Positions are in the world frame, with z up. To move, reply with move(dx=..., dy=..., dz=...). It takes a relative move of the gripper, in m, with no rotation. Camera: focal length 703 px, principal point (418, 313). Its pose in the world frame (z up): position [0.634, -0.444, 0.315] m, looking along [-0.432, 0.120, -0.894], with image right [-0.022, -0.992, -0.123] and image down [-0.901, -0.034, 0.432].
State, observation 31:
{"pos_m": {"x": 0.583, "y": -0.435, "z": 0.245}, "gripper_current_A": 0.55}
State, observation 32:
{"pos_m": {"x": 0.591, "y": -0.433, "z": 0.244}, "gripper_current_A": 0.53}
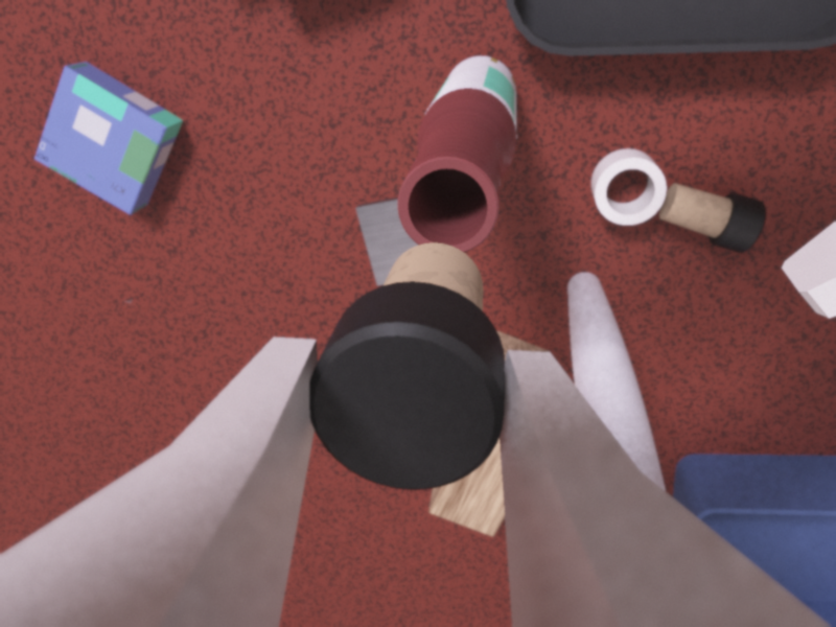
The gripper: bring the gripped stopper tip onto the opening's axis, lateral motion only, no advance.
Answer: move(dx=0.001, dy=0.001, dz=0.000)
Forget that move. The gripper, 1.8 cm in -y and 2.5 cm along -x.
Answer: move(dx=-0.025, dy=-0.018, dz=0.000)
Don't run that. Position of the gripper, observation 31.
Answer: {"x": 0.583, "y": -0.435, "z": 0.245}
